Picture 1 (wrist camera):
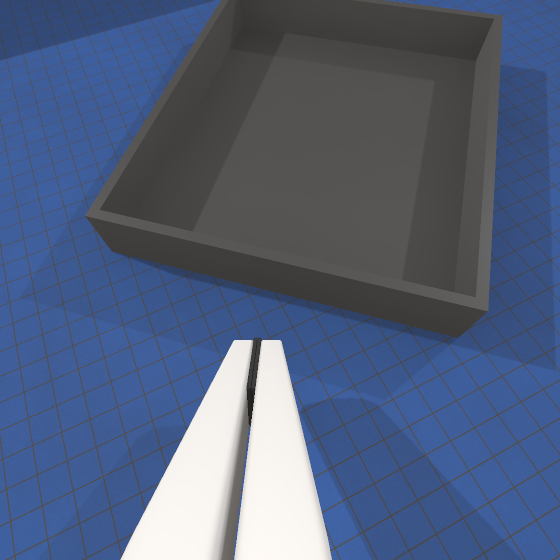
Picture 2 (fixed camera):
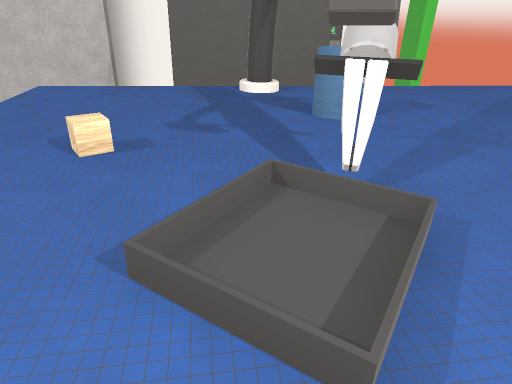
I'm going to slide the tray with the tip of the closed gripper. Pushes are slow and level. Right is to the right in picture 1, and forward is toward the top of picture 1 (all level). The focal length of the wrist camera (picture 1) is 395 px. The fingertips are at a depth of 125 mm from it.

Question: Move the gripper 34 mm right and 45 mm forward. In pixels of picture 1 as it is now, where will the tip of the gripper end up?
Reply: [354, 233]

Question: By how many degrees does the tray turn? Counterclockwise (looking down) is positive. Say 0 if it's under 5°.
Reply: 8

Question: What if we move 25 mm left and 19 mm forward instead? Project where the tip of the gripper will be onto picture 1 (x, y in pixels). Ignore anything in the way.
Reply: [187, 301]

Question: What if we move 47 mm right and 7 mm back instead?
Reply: [412, 376]

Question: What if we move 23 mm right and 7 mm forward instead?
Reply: [329, 332]
